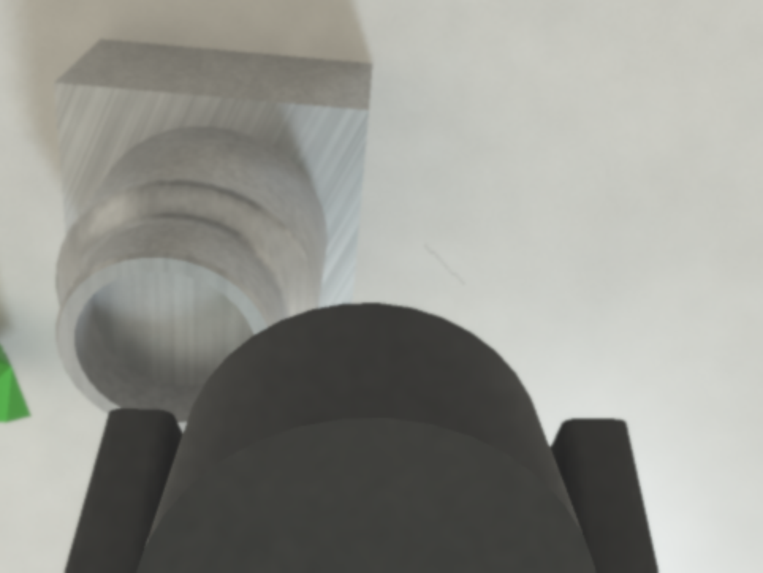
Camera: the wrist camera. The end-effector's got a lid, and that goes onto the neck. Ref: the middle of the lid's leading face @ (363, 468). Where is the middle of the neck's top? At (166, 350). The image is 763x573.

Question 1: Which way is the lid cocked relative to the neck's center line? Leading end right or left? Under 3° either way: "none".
none

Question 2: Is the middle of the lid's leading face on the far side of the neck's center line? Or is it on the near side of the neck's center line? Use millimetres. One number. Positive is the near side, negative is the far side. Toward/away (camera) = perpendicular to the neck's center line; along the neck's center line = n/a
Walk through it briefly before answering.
Leading end at (363, 468), neck at (166, 350)
Gap along the axis ≈ 38.7 mm
Pushed straight on, it lands at (372, 287)
Its miss has a component of 104.4 px to the near side
Scale that way ≈ 5.35 px/mm
Offset = 104.4 / 5.35 = 19.5 mm
Answer: 19.5

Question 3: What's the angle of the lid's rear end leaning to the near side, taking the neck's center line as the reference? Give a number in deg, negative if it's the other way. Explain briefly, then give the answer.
Leading end at (363, 468)
10 mm back along its center line: (365, 525)
If it were straight, that would be at (360, 537)
The difference has a component of 12.1 px to the near side
At about 7.25 px/mm, that's 12.1 / 7.25 = 1.7 mm
Its rear end leans asin(1.7 / 10) = 10° that way, so its leading end points to the far side
Answer: 10

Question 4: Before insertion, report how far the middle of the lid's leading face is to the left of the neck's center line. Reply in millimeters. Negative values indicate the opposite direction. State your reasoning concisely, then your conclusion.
Leading end at (363, 468), neck at (166, 350)
Gap along the axis ≈ 38.7 mm
Pushed straight on, it lands at (372, 287)
Its miss has a component of 186.7 px right
Scale that way ≈ 6.46 px/mm
Offset = 186.7 / 6.46 = 28.9 mm
Answer: -28.9

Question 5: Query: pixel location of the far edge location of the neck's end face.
(151, 431)

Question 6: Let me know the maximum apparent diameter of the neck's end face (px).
217 px

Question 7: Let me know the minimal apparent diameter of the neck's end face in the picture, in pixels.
172 px

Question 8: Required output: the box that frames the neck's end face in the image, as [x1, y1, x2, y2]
[58, 257, 272, 434]

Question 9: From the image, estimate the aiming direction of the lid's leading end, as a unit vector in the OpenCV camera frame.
[-0.04, -0.29, 0.96]

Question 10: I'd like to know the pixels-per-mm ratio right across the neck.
6.4

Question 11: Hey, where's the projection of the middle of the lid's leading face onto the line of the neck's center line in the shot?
(91, 542)
